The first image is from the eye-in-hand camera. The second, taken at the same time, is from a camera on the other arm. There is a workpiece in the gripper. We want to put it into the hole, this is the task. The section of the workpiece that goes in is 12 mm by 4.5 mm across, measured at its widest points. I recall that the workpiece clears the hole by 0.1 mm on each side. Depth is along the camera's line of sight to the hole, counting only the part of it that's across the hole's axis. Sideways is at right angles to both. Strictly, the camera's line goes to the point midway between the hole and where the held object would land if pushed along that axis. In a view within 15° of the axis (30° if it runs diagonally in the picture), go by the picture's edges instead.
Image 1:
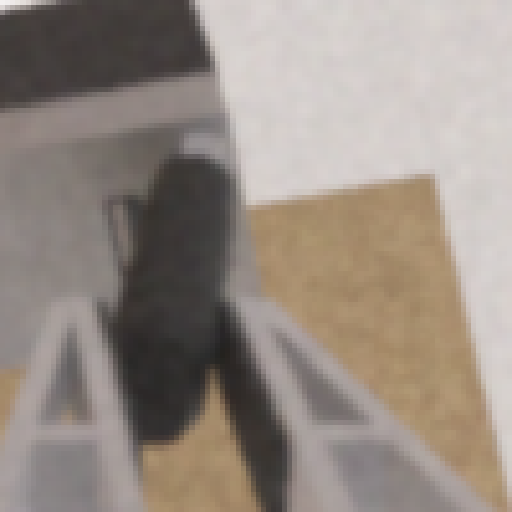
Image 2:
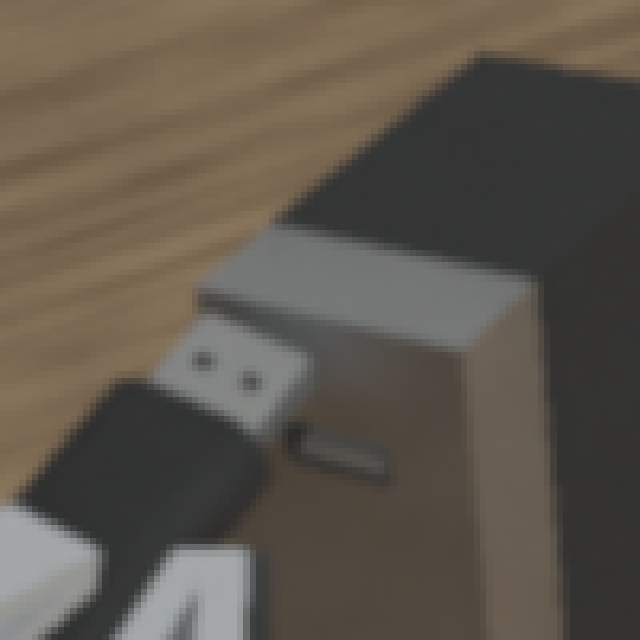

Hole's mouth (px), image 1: (130, 239)
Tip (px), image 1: (202, 176)
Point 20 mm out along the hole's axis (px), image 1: (142, 317)
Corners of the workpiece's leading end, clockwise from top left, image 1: (187, 130), (224, 134), (218, 222), (181, 217)
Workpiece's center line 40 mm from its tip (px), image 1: (163, 345)
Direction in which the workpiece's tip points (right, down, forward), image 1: [0.27, -0.34, 0.90]
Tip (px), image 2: (260, 349)
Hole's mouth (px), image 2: (336, 453)
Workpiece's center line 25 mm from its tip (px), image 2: (114, 526)
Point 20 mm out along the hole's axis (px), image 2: (220, 562)
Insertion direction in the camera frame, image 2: [0.53, -0.39, 0.75]
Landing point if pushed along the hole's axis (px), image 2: (264, 345)
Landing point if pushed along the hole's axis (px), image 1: (202, 174)
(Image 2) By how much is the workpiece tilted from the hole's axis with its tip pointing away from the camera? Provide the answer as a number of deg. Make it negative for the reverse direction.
-9
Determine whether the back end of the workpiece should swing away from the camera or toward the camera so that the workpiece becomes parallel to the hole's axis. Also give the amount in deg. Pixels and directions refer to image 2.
Toward, 9°
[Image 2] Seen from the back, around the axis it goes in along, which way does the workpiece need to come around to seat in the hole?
Counterclockwise
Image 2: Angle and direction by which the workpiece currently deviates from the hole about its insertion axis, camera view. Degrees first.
13° clockwise
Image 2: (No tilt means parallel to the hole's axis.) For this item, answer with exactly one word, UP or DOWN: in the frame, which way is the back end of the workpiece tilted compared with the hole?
DOWN
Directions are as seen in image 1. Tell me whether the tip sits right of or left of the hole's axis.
Right
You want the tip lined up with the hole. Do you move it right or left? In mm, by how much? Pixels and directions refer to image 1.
Left, 10.3 mm
